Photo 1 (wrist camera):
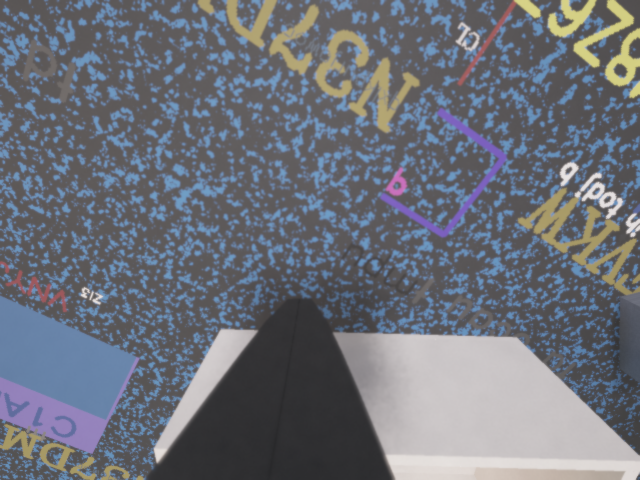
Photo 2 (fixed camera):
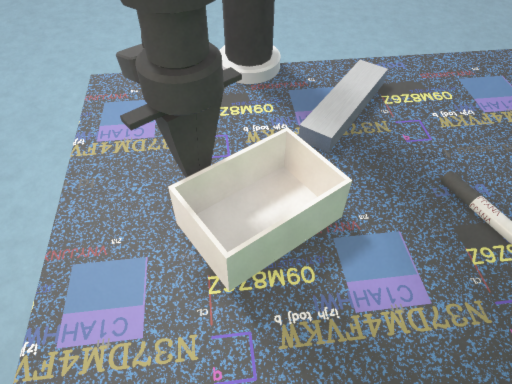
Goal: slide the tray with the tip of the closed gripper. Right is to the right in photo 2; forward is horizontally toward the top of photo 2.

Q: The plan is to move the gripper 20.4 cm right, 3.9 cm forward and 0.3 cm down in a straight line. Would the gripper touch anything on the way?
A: Yes
